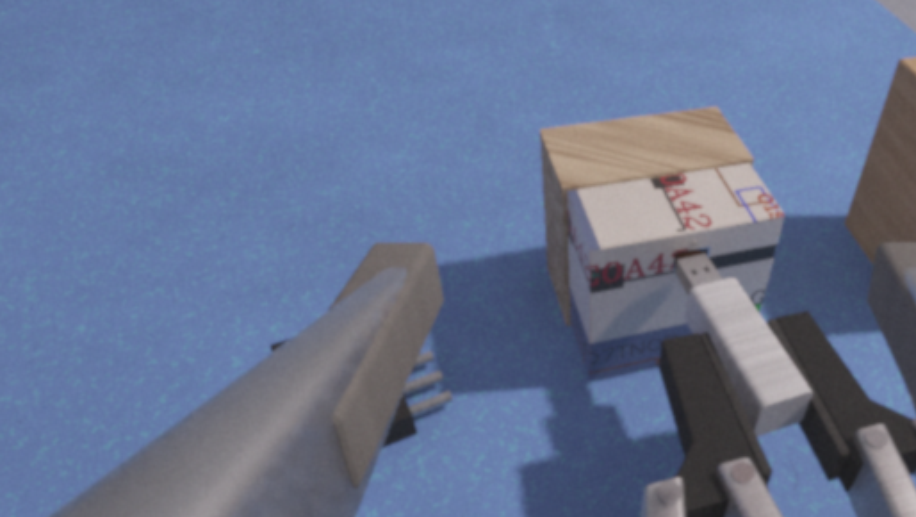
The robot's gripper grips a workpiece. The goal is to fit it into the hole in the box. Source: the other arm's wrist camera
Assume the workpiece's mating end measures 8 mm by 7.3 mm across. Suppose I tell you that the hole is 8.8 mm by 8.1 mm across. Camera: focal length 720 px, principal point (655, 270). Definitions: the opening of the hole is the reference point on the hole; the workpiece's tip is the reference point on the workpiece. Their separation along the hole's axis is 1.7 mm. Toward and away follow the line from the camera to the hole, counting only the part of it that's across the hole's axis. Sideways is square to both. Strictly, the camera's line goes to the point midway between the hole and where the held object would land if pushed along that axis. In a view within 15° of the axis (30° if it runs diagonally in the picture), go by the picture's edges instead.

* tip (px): (689, 266)
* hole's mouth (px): (691, 262)
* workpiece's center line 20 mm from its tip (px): (723, 321)
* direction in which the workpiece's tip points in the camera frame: [-0.39, -0.67, 0.64]
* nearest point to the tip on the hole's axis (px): (693, 266)
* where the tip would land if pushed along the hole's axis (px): (686, 261)

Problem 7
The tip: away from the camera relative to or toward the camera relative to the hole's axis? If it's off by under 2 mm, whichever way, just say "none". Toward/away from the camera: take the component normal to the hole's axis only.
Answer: none

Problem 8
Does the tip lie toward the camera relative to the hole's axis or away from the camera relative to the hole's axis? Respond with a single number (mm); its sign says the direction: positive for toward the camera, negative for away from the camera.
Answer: 0.9

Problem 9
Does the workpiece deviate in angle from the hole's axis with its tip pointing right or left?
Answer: left

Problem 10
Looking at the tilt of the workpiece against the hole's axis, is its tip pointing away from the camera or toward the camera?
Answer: toward

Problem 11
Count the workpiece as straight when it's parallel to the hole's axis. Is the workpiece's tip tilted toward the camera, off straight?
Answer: Yes.

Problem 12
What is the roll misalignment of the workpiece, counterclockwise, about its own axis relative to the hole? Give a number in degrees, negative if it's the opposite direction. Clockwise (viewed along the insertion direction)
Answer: -1.6
